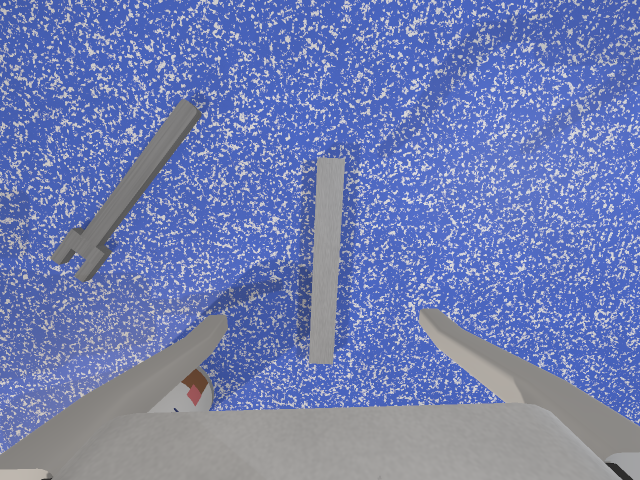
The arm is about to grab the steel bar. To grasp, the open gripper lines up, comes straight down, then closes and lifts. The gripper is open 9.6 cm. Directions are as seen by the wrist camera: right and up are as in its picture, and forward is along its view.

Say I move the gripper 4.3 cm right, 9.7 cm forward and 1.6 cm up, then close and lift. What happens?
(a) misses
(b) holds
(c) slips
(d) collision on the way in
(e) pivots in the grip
d

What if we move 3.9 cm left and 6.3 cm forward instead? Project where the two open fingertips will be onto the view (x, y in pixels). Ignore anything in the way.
(204, 296) and (334, 292)

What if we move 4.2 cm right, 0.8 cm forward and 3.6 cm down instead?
(311, 386) and (492, 381)

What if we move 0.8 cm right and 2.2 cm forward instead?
(253, 311) and (419, 306)

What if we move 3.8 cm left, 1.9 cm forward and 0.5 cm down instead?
(172, 321) and (340, 317)

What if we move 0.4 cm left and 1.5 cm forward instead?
(229, 314) and (401, 309)

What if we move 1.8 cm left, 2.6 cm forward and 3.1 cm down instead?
(212, 360) and (372, 355)

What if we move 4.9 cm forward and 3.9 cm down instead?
(252, 357) and (392, 353)

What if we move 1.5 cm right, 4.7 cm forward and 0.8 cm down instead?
(273, 313) and (415, 309)
